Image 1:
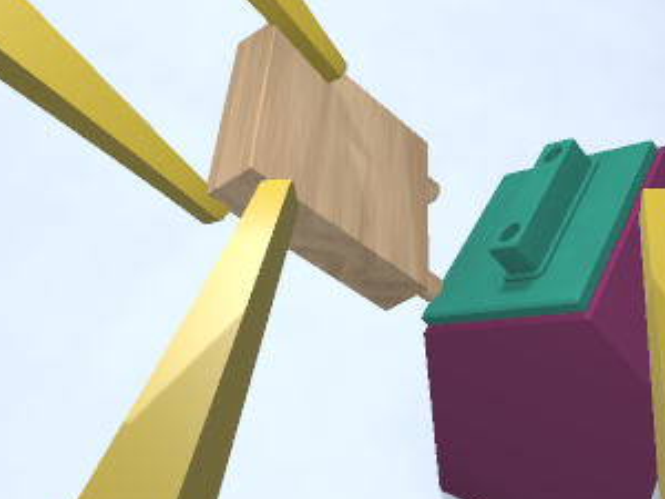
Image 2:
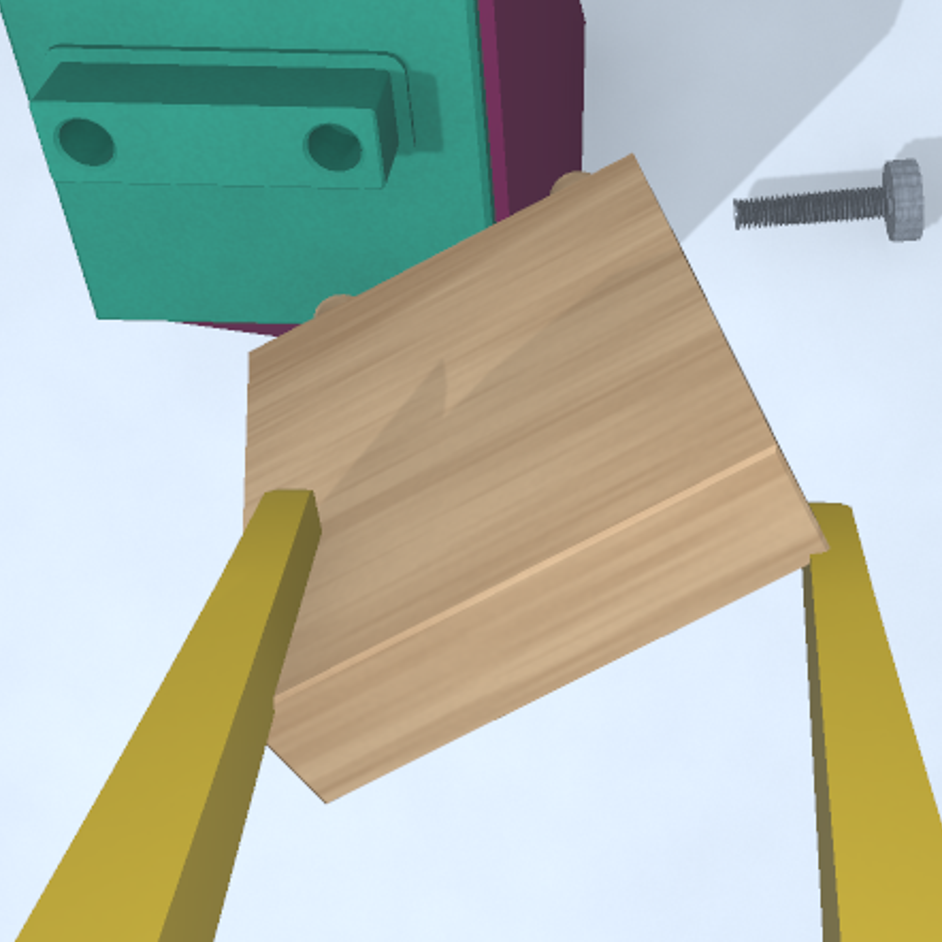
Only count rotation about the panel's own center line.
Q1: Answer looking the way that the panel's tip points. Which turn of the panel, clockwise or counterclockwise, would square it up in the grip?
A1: Clockwise
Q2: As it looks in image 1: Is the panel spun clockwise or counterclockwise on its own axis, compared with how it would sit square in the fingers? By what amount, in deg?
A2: 25° counterclockwise
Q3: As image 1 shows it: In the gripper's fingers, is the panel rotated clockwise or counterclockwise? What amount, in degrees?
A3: 25° counterclockwise
